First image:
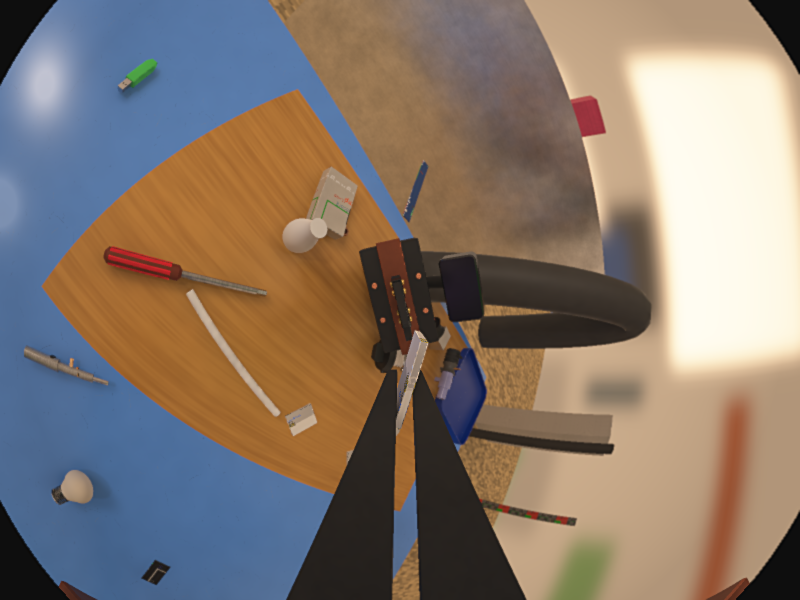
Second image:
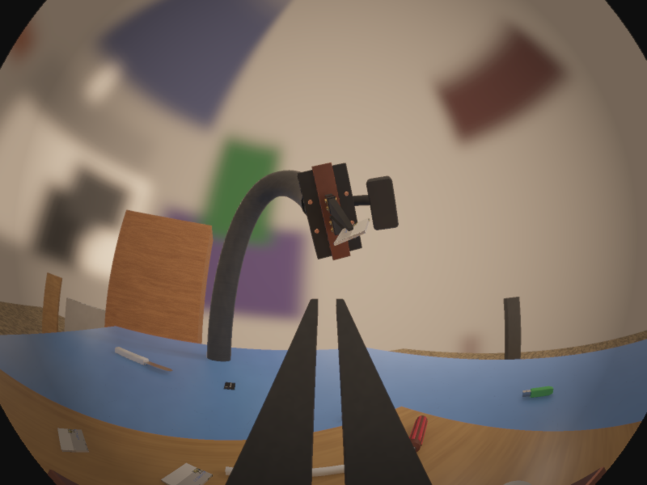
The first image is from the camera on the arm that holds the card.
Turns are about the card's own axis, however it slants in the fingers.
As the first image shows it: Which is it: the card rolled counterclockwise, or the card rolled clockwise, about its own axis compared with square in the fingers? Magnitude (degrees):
Clockwise, 16.4°
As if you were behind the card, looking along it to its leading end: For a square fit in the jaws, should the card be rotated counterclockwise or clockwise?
Counterclockwise
